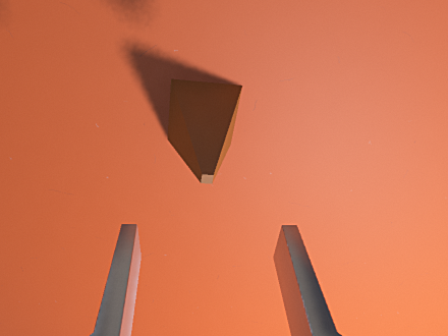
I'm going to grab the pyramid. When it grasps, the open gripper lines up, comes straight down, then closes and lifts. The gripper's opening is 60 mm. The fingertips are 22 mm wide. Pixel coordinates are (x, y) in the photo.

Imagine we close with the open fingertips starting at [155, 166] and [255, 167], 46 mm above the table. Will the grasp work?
Yes.
